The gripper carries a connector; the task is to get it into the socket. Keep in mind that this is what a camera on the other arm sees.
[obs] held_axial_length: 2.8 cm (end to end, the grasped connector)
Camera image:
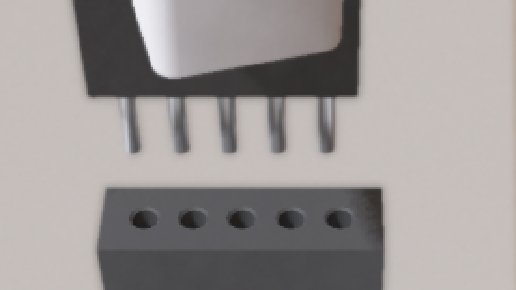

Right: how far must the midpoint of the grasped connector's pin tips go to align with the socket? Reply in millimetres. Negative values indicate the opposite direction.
0.6
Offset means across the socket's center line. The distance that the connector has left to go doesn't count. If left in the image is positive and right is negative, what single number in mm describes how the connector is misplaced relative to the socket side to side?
+0.6 mm
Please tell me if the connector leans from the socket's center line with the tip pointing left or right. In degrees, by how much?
0°
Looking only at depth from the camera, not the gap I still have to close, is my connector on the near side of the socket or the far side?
It's on the far side.
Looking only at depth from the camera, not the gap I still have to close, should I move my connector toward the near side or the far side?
Toward the near side.
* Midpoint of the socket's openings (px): (242, 217)
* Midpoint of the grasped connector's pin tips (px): (229, 148)
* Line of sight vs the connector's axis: 48°
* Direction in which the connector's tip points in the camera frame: [0.00, 0.67, 0.74]
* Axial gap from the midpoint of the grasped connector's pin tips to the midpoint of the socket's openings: 2.5 mm
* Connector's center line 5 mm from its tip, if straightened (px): (225, 95)
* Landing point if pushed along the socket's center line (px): (230, 173)
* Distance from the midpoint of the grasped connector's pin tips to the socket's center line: 4.7 mm
